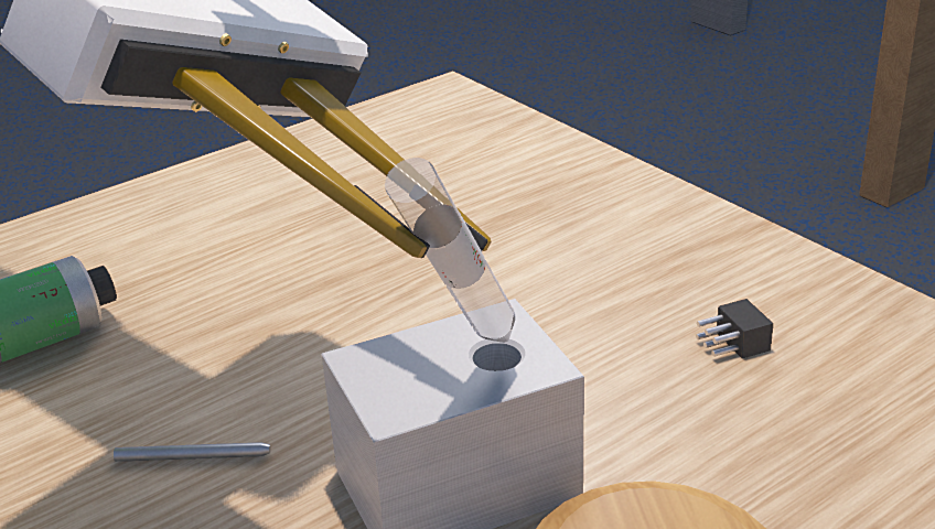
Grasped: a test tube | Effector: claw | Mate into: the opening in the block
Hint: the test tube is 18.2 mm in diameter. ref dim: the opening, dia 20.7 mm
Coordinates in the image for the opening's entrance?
(496, 354)

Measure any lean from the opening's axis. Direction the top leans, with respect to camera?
Toward the camera.

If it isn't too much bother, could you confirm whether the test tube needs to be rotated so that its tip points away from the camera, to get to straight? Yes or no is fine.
No

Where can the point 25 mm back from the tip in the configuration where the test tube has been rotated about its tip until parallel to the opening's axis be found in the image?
(502, 287)

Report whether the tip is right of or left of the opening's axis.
right

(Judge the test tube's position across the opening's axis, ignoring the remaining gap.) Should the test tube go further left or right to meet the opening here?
left

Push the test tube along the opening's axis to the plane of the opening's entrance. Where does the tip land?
(505, 356)

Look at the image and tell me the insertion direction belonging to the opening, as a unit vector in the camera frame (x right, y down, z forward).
[0.04, 0.85, 0.53]

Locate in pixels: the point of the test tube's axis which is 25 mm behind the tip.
(488, 310)

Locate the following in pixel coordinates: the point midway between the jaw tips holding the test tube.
(456, 249)

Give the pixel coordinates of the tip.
(504, 337)

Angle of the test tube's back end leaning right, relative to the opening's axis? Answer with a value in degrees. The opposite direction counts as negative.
-15
